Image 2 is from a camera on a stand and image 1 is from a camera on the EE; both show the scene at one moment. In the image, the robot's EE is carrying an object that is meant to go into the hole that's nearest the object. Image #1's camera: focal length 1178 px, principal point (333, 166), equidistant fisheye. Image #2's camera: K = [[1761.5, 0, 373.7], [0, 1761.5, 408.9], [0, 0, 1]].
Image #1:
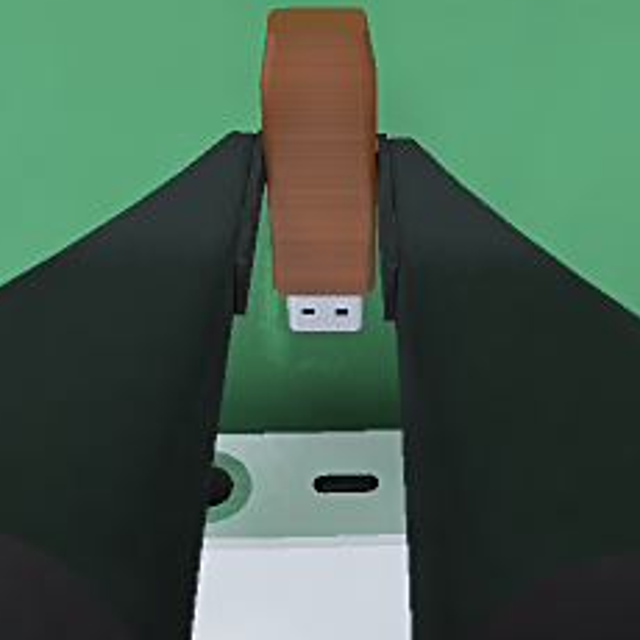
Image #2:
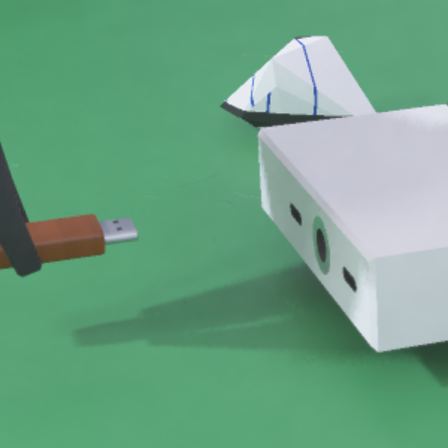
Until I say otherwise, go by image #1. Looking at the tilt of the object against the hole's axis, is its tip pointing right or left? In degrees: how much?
0°
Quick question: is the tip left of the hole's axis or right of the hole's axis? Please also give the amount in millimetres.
left, 2.0 mm
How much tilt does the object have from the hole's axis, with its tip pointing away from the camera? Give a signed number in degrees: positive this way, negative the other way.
0
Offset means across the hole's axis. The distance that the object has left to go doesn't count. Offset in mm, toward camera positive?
2.7 mm
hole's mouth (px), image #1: (345, 483)
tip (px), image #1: (325, 324)
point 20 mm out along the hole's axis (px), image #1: (344, 389)
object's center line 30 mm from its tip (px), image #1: (319, 106)
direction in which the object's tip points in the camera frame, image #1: [0.02, 0.77, 0.64]
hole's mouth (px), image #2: (295, 214)
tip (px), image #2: (134, 228)
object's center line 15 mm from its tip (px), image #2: (60, 239)
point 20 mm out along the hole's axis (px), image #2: (203, 227)
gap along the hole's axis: 34.7 mm
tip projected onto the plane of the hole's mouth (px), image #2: (297, 205)
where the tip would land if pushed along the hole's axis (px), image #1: (331, 500)
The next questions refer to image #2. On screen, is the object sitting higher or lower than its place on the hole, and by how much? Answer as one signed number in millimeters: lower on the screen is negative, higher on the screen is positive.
+1.7 mm
